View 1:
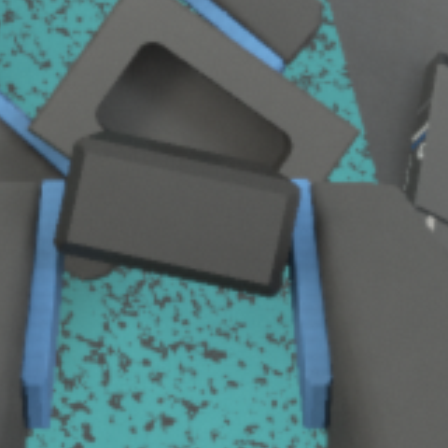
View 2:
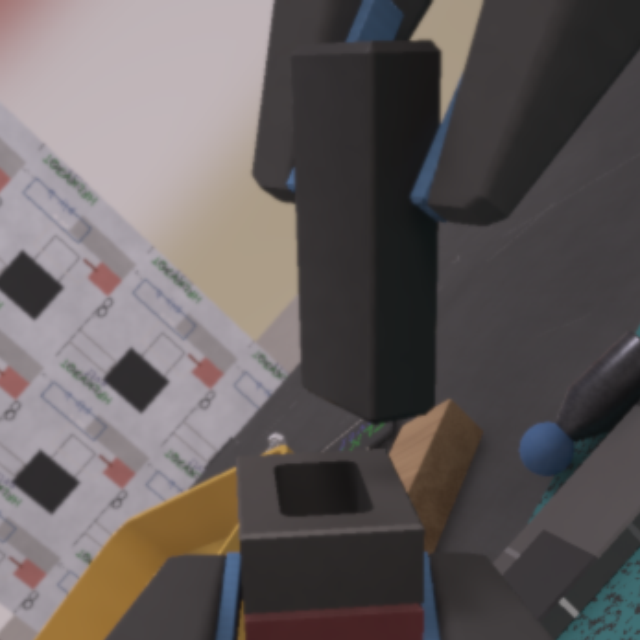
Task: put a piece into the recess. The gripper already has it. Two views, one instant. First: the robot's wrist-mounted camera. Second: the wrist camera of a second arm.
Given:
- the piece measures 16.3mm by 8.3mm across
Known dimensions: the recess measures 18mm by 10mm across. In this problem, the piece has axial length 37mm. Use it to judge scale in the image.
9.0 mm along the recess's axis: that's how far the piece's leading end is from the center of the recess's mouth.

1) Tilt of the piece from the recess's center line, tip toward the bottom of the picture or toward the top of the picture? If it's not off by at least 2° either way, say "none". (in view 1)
none

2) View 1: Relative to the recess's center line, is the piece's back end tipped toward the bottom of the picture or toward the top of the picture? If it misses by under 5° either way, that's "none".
none

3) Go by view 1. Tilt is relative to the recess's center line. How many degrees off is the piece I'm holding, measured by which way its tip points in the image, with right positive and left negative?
2°

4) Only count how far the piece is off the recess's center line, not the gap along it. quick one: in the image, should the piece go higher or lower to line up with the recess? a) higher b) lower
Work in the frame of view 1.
a

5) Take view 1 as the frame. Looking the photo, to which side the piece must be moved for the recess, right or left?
Right

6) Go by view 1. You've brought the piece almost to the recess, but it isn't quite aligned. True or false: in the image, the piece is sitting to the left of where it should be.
True

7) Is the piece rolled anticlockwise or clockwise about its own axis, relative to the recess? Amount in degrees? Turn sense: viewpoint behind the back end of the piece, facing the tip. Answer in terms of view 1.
anticlockwise, 23°

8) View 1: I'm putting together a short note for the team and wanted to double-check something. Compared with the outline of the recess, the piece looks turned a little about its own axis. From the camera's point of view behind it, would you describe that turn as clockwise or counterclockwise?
Counterclockwise

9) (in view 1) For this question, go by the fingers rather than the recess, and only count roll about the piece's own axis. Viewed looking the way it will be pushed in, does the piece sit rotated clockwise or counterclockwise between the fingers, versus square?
clockwise

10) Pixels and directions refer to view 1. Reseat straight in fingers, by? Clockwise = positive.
-12°
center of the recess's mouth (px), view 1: (194, 130)
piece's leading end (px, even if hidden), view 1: (176, 190)
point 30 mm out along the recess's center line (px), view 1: (208, 144)
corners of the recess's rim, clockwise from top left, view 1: (148, 34), (299, 142), (239, 226), (88, 119)
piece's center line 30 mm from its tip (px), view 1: (177, 212)
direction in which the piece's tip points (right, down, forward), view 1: [0.02, 0.00, 1.00]
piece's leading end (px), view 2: (365, 403)
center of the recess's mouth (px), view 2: (320, 486)
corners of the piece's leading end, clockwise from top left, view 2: (309, 392), (358, 384), (426, 415), (374, 425)
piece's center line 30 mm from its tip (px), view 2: (363, 114)
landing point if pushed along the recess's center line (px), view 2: (366, 480)
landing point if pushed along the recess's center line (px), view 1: (174, 184)

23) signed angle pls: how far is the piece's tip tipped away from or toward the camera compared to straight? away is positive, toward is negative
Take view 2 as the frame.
+2°

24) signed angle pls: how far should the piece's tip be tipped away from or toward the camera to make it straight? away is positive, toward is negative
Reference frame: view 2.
-2°
